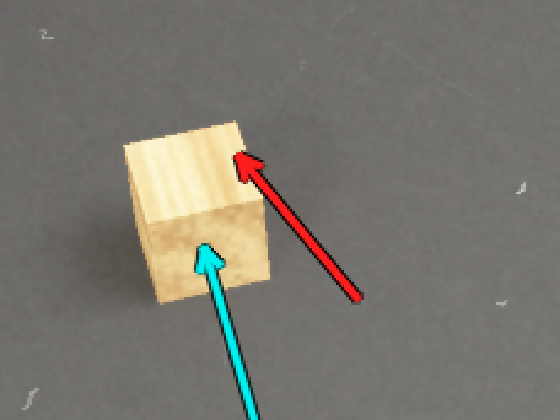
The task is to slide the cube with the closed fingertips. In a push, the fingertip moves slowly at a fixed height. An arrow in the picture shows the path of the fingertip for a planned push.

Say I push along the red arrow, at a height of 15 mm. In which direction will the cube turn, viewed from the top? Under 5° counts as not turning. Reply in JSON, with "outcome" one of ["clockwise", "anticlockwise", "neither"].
{"outcome": "anticlockwise"}
